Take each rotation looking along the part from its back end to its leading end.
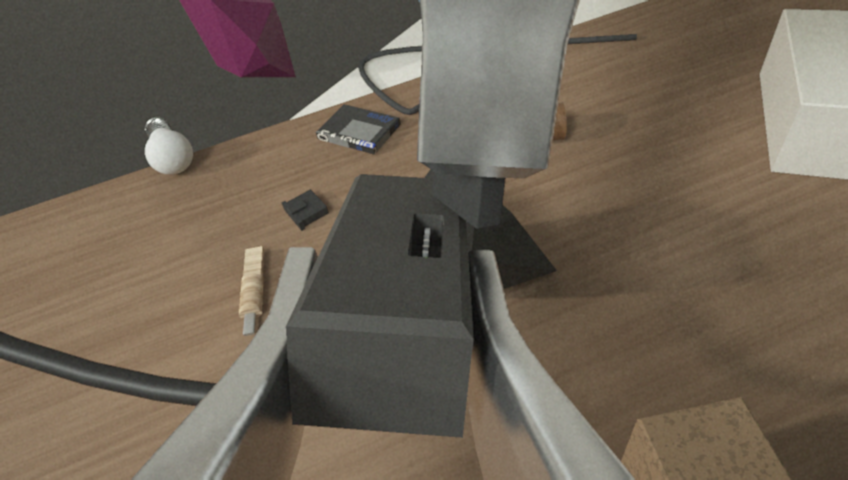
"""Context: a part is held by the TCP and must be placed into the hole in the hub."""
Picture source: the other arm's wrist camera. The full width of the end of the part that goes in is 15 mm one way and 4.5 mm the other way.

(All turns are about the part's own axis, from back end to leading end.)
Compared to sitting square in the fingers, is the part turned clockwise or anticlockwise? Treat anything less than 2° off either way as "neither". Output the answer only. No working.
Anticlockwise
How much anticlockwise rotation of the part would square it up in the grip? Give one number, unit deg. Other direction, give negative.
-28
